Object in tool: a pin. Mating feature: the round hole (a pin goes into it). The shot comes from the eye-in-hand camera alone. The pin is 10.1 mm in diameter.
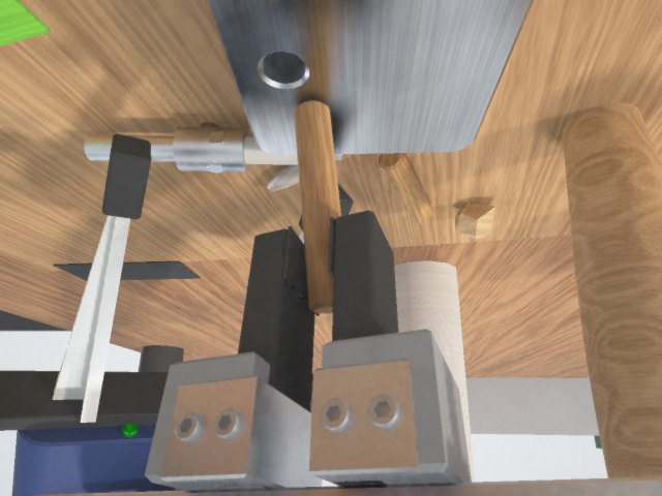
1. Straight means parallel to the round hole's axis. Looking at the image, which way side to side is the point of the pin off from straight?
Left

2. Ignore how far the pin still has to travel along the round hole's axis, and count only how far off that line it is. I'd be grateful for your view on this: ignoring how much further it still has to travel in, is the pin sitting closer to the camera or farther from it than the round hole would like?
farther

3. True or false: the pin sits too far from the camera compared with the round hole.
True

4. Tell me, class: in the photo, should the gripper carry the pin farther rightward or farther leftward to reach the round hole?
It should carry it farther leftward.

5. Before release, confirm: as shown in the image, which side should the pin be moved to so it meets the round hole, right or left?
Left
